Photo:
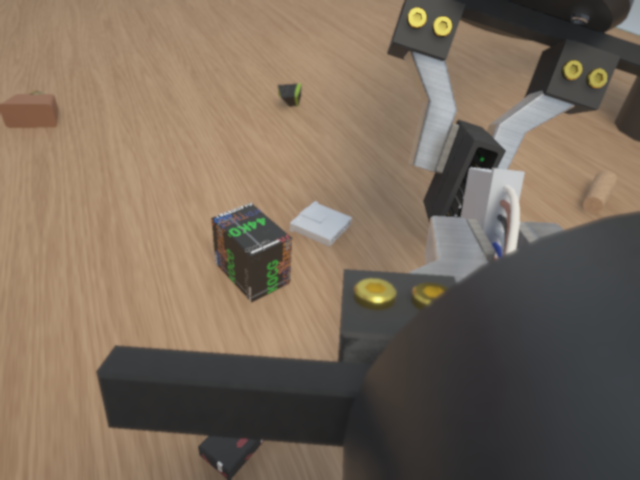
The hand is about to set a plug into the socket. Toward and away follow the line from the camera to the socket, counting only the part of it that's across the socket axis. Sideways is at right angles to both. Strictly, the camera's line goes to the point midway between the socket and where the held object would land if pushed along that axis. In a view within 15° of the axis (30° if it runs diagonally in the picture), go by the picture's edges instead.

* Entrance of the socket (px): [467, 194]
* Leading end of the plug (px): [470, 219]
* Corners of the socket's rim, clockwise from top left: [477, 145], [499, 152], [457, 239], [438, 233]
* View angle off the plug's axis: 14 degrees
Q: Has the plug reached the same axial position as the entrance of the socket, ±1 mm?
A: No
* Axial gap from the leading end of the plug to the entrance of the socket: 12.2 mm
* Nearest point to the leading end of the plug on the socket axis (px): [475, 210]
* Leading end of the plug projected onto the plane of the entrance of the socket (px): [463, 203]
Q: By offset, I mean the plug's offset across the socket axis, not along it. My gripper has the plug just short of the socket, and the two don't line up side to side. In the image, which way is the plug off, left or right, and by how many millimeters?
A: Left, 2.2 mm
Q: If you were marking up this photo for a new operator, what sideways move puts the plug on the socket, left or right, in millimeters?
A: Right, 2.2 mm
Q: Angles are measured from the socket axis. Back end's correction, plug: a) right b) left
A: b
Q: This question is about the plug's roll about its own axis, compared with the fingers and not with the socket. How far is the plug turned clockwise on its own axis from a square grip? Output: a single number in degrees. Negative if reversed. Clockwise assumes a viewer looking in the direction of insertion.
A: 3
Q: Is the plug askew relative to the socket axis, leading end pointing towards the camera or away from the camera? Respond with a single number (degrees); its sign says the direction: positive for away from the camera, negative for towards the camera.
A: 13
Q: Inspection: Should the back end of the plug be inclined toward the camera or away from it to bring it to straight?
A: The back end should be inclined 13° away from the camera.
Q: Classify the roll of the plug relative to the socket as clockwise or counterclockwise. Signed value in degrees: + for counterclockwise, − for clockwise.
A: 12
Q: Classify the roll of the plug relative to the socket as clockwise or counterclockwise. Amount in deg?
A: 12 degrees counterclockwise
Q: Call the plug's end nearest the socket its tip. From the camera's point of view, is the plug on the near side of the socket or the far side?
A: The far side.
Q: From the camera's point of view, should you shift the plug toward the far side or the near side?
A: The near side
